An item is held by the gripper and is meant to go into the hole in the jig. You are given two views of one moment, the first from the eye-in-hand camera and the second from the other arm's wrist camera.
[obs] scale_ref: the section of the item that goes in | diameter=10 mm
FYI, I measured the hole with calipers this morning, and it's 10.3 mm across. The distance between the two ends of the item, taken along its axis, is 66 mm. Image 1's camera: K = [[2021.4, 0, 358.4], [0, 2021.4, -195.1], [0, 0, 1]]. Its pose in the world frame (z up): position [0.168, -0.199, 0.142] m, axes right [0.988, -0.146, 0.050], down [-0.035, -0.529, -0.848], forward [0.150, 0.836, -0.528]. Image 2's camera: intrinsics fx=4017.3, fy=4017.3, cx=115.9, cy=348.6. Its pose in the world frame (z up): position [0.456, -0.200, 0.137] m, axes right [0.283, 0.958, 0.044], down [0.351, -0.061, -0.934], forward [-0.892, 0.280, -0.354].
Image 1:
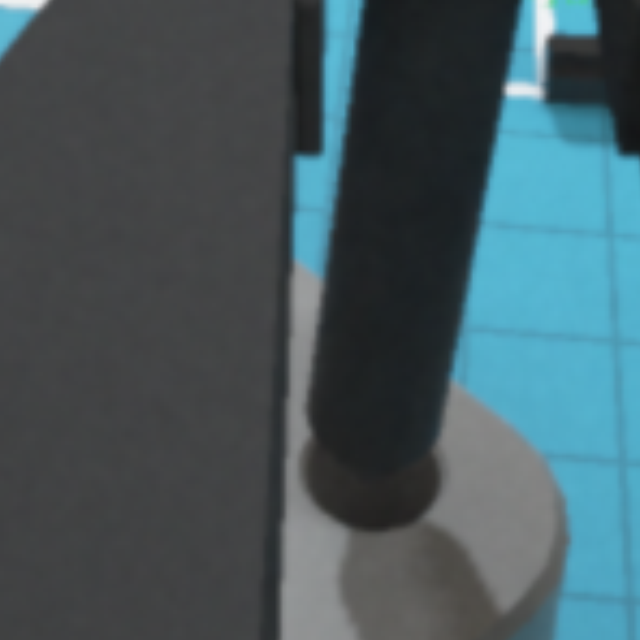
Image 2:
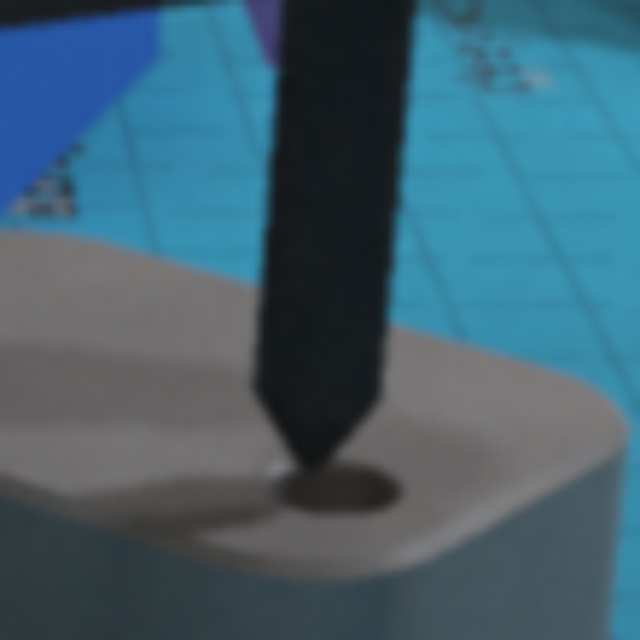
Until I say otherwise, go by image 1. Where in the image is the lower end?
(365, 470)
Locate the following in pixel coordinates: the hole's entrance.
(373, 470)
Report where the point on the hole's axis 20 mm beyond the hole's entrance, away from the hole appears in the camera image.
(389, 276)
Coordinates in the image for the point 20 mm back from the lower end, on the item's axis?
(397, 274)
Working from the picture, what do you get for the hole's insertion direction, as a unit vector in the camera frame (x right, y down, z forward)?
[-0.05, 0.85, 0.53]
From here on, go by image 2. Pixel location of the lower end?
(311, 462)
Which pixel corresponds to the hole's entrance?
(330, 486)
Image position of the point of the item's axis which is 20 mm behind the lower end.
(331, 221)
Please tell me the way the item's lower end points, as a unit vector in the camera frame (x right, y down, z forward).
[-0.06, 0.91, 0.41]
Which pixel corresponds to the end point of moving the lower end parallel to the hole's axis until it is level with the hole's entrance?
(309, 483)
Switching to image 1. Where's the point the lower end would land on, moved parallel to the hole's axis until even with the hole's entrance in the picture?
(364, 485)
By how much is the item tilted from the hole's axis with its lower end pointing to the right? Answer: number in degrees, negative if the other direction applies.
-3
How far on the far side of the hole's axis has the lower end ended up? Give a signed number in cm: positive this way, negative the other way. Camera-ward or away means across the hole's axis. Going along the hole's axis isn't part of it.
-0.15
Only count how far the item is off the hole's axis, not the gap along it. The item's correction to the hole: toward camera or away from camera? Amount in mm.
Away from camera, 1.5 mm.
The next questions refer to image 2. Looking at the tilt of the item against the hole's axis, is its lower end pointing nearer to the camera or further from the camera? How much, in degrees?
Further, 3°
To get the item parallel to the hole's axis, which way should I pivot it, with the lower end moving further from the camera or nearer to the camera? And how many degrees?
Nearer, 3°
